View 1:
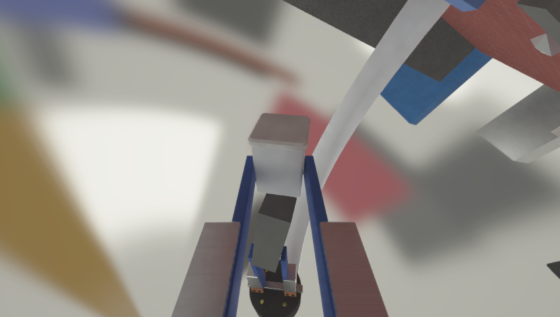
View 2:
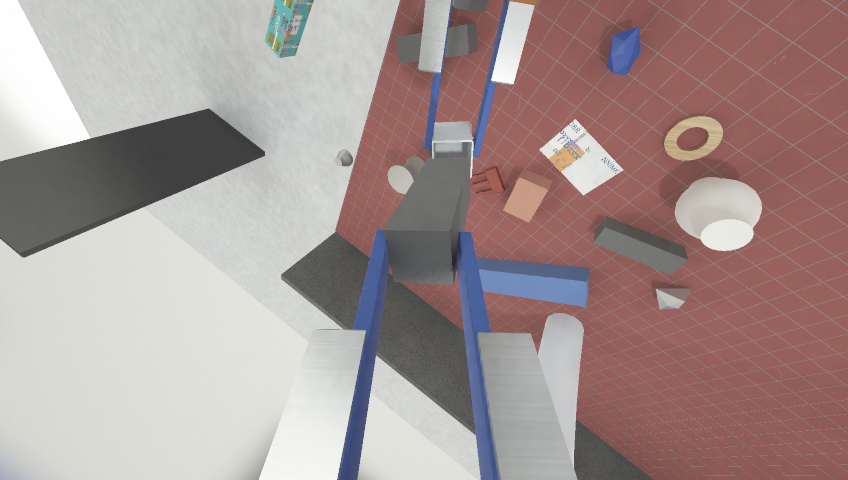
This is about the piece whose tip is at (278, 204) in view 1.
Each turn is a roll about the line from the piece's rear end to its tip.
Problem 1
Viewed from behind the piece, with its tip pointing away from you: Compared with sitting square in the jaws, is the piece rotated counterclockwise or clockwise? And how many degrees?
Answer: Counterclockwise, 7°

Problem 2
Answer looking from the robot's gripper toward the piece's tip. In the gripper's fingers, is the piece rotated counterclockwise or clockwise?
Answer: Counterclockwise

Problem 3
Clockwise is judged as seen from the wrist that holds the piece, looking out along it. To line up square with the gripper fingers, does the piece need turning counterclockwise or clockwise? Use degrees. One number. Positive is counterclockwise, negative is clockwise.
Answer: -7
